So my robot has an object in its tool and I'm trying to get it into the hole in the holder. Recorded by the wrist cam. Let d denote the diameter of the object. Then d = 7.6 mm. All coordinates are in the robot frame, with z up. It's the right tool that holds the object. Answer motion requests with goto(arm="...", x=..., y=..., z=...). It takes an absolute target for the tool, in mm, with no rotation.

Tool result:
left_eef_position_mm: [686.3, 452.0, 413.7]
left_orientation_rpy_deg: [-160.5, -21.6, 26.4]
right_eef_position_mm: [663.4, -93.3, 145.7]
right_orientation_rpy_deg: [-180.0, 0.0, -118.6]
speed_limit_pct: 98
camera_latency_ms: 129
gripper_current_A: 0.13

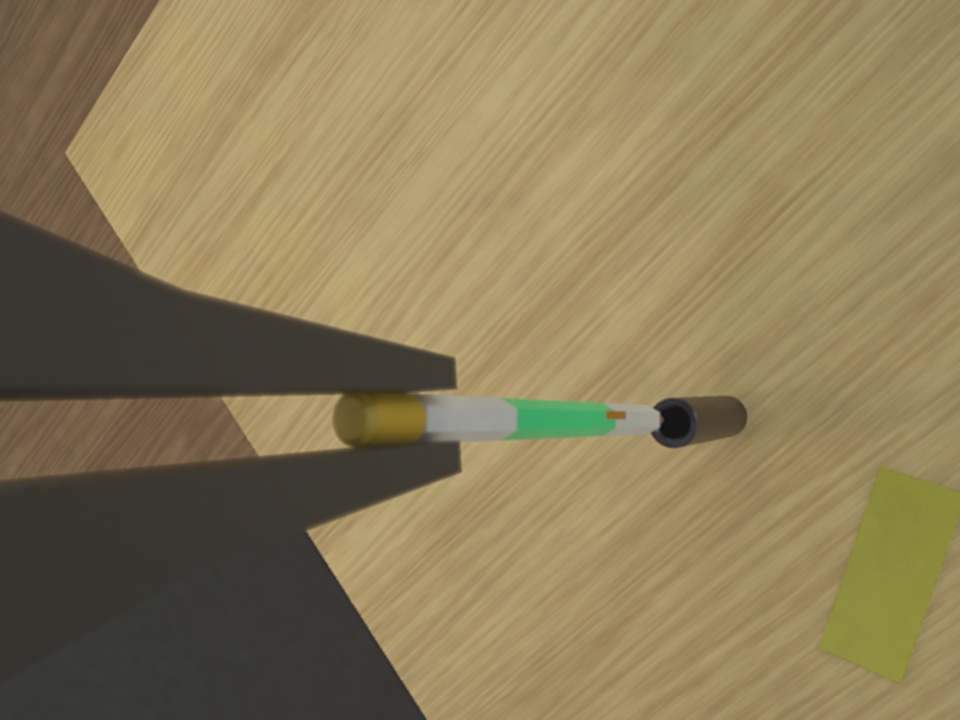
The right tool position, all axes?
[663.4, -93.3, 145.7]
